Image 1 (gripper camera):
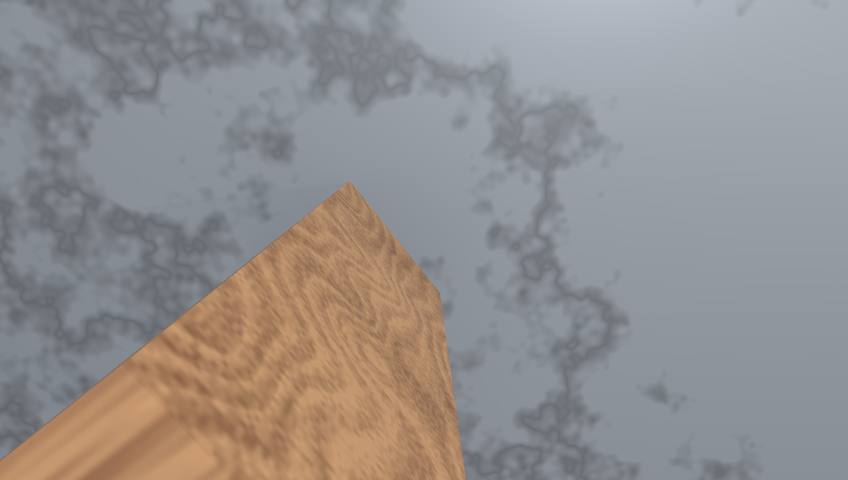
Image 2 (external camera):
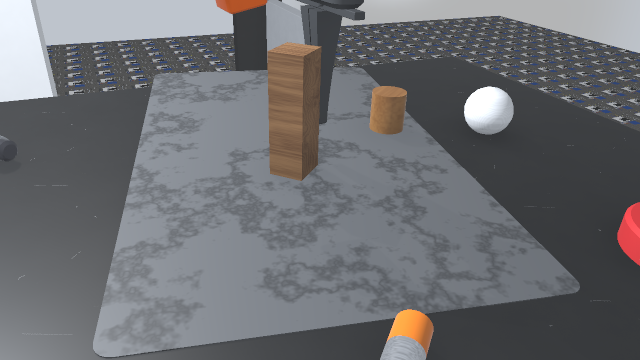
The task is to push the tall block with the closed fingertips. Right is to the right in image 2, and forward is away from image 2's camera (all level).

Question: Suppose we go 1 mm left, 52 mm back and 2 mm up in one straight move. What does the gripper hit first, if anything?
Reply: The tall block
